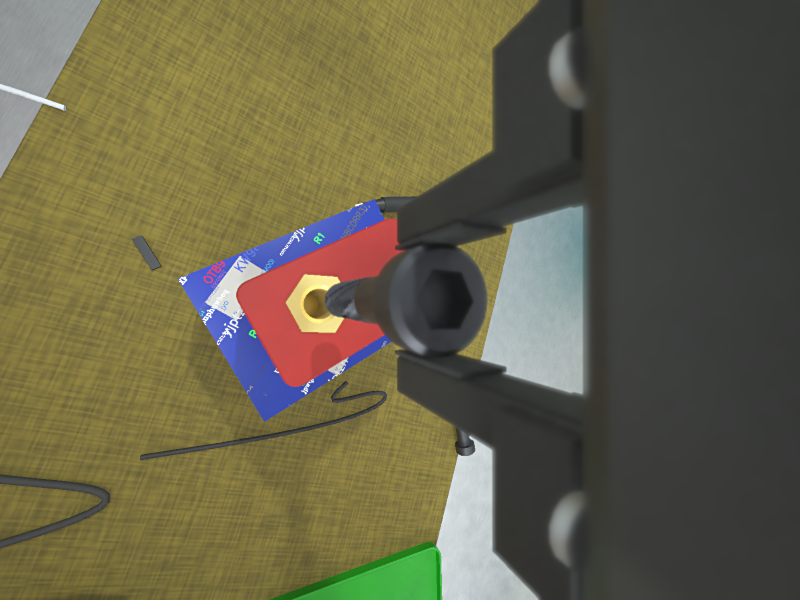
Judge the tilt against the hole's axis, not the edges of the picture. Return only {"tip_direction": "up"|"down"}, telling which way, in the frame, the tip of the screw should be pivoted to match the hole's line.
{"tip_direction": "down"}
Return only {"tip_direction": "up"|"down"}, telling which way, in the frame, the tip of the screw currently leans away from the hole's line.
{"tip_direction": "up"}
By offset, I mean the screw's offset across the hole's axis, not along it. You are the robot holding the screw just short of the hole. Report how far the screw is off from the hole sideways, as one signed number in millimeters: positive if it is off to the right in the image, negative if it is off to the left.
+2.4 mm
